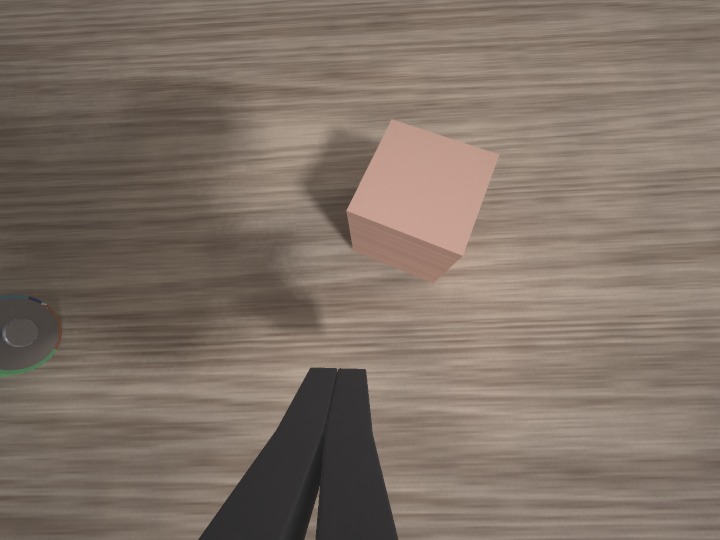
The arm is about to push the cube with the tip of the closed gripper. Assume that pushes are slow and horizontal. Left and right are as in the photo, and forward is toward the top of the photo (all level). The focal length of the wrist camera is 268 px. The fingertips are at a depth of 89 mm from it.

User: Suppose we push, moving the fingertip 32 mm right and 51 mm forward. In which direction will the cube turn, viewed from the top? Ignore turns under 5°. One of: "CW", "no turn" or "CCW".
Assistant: CCW

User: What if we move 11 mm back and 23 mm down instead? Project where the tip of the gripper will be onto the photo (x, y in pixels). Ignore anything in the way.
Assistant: (343, 405)

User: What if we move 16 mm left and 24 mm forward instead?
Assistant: (294, 310)
